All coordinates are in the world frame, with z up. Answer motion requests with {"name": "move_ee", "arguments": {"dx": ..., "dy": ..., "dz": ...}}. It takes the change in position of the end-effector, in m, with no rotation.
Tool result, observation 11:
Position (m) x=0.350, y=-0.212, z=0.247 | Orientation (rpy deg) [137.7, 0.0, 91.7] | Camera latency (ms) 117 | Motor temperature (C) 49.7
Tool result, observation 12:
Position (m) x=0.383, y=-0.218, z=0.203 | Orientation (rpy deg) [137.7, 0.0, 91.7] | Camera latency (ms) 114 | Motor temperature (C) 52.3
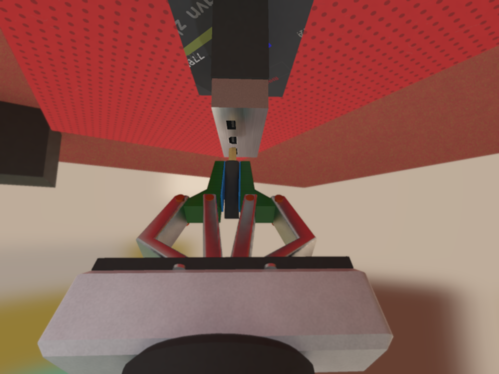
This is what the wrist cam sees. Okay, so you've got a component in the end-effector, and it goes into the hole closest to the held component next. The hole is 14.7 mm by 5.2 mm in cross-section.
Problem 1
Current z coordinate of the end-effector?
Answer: 0.203 m
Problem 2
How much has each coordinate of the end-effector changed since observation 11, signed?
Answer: x=0.033, y=-0.006, z=-0.044
